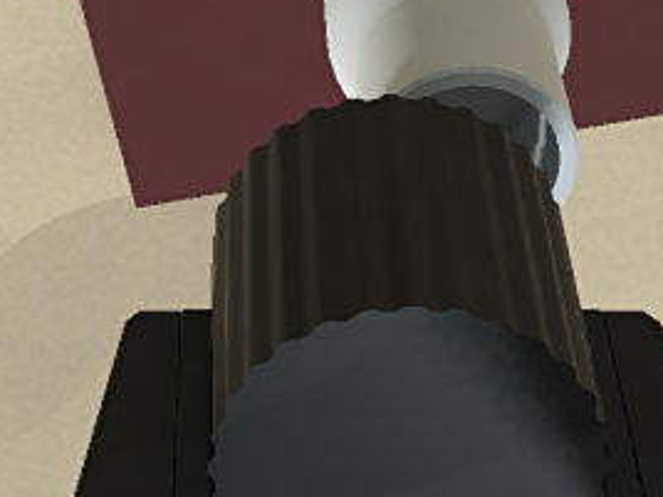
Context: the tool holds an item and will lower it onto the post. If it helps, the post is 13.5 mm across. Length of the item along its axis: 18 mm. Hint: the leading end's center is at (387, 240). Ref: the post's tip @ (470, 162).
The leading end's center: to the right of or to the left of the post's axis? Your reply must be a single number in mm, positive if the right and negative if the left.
-5.6

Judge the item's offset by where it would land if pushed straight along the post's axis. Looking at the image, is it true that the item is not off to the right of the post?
Yes

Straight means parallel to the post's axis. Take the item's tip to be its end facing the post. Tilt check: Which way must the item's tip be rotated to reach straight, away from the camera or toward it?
The tip must be rotated 2.2° away from the camera.

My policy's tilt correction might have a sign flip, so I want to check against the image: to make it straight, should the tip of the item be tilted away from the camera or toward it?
The tip should be tilted away from the camera.

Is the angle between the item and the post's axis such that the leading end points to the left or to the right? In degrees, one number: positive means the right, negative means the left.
0.3

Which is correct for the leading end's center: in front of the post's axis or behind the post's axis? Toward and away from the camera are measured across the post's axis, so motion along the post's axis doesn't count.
In front

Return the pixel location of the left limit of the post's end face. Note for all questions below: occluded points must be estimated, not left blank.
(363, 175)

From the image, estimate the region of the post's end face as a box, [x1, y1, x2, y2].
[362, 68, 579, 252]

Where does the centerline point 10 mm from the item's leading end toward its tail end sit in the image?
(399, 361)

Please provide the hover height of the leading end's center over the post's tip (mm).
8.6

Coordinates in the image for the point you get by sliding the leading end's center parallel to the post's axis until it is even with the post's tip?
(378, 154)

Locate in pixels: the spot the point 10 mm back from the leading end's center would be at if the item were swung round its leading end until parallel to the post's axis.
(399, 355)

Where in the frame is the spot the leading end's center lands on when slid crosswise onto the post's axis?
(485, 248)
